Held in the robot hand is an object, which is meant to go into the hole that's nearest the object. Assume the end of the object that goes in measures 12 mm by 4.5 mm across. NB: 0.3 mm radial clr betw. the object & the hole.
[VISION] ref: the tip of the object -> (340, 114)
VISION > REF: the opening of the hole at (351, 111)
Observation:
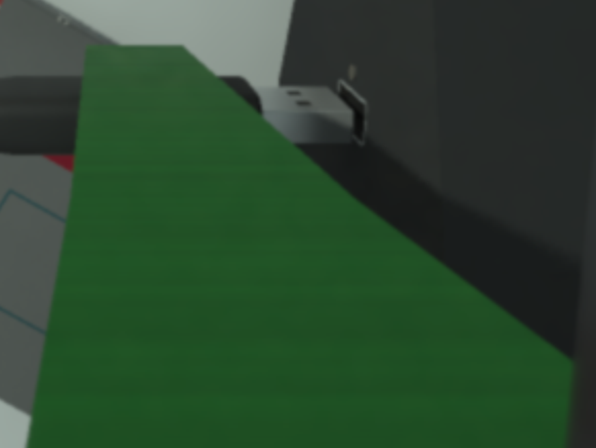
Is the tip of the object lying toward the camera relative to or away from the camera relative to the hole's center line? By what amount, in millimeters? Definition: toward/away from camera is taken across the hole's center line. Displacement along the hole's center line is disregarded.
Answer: Away, 0.8 mm

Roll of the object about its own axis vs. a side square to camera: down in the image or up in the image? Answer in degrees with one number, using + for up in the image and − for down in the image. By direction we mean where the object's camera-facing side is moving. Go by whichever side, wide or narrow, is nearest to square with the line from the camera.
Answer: -16

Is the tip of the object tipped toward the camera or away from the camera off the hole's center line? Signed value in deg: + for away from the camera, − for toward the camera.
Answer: 0

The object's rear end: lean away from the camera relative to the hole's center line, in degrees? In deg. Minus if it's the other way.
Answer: 0

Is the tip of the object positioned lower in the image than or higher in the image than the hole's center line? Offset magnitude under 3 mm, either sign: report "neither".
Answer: neither
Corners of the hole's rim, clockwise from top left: (339, 80), (366, 105), (363, 144), (336, 116)
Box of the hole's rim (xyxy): [336, 80, 366, 144]
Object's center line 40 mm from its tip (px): (43, 114)
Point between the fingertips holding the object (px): (131, 109)
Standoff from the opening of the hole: 1.2 mm
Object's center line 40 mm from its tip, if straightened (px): (43, 103)
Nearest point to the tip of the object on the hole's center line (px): (342, 111)
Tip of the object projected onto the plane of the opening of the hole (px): (349, 114)
